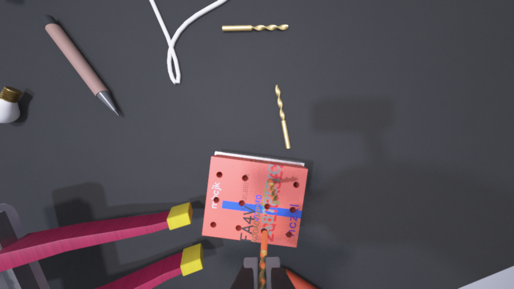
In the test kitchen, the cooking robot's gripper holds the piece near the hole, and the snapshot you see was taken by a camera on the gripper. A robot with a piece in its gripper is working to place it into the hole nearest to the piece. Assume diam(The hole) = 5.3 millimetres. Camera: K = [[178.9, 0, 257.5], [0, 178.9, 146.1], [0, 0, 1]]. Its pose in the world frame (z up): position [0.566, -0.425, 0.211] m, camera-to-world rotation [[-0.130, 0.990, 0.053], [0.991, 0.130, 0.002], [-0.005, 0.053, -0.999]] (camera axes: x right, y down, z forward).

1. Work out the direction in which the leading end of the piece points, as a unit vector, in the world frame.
[0.03, 0.07, -1.00]

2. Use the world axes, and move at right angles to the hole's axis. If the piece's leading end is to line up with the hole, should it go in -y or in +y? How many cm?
-y, 0.08 cm

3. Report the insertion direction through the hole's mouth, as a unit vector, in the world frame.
[0.00, 0.00, -1.00]

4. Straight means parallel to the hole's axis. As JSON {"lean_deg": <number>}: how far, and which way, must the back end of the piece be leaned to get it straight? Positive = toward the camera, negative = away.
{"lean_deg": -3}

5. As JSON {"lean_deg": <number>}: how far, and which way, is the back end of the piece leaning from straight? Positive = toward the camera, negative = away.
{"lean_deg": 3}
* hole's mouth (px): [263, 231]
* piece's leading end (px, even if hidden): [264, 232]
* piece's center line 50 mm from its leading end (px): [262, 274]
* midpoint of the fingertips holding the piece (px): [261, 264]
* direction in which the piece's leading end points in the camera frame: [0.07, -0.01, 1.00]
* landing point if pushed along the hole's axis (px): [264, 231]
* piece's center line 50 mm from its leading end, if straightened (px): [267, 278]
